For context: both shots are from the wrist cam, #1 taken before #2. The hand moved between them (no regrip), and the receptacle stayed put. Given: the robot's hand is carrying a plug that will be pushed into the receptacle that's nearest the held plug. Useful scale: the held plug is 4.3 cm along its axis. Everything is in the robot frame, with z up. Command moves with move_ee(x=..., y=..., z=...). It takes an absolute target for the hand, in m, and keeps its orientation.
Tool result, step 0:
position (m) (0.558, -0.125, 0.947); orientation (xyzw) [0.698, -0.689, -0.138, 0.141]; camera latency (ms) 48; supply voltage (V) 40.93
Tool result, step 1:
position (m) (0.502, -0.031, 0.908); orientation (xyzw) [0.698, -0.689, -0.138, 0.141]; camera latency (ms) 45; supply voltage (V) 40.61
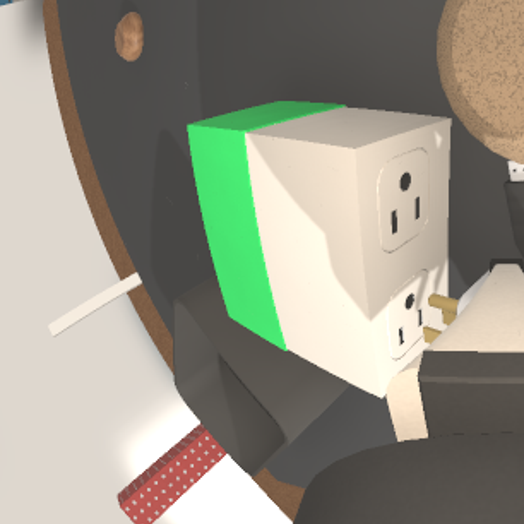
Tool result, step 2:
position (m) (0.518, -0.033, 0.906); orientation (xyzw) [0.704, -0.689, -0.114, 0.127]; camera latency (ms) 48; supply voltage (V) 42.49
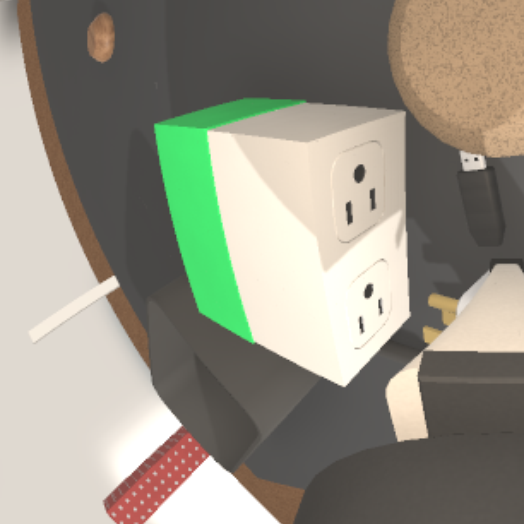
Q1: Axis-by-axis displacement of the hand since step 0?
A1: (-0.040, 0.092, -0.041)
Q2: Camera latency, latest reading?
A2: 48 ms
